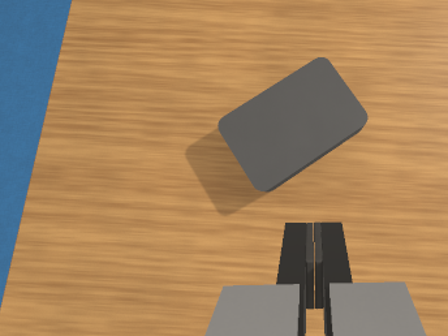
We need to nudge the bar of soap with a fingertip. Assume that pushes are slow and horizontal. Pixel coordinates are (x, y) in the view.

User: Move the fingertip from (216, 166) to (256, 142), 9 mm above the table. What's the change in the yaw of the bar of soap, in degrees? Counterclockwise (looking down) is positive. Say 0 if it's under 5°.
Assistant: 0
